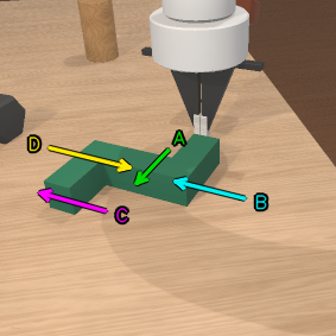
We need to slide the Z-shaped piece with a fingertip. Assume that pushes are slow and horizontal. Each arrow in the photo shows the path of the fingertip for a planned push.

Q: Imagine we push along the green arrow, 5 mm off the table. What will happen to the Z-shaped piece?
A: It slides along with almost no turn.
